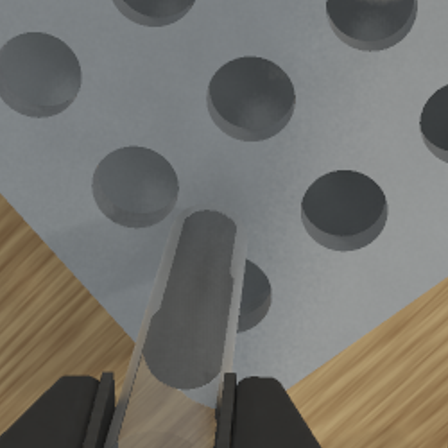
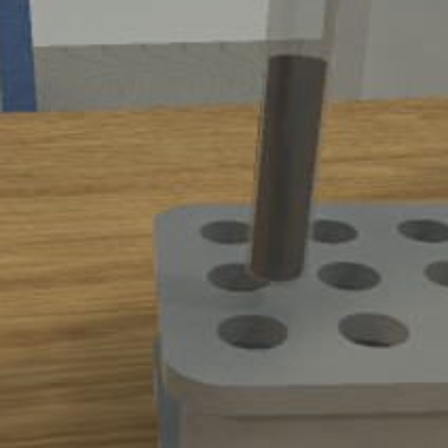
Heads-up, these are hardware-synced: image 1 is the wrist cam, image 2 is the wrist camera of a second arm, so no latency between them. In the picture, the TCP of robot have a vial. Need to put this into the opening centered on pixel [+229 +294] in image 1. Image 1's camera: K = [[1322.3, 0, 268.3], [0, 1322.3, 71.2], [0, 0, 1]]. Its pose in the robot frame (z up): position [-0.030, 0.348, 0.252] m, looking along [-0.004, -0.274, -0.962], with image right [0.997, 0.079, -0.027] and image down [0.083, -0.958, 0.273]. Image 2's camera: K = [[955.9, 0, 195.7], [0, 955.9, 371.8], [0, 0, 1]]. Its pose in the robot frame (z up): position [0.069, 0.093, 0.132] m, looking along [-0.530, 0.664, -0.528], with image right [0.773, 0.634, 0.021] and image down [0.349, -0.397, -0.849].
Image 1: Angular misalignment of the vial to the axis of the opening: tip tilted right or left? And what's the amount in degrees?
1 degree right

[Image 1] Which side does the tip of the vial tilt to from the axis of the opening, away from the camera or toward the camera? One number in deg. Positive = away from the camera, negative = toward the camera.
4

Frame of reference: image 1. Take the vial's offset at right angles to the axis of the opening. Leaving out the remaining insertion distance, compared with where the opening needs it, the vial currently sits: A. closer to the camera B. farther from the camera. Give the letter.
A

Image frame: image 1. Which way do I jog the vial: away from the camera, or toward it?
away
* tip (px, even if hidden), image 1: (208, 238)
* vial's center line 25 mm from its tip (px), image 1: (197, 292)
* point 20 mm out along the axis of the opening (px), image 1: (222, 346)
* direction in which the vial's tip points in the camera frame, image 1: [0.03, -0.21, 0.98]
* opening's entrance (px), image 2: (252, 331)
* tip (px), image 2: (275, 275)
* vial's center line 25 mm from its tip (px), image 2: (287, 166)
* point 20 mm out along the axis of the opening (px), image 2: (257, 247)
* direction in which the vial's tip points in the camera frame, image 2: [-0.06, 0.87, 0.48]
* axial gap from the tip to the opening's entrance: 7.1 mm
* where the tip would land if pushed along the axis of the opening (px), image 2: (273, 303)
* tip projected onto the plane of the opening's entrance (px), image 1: (211, 223)
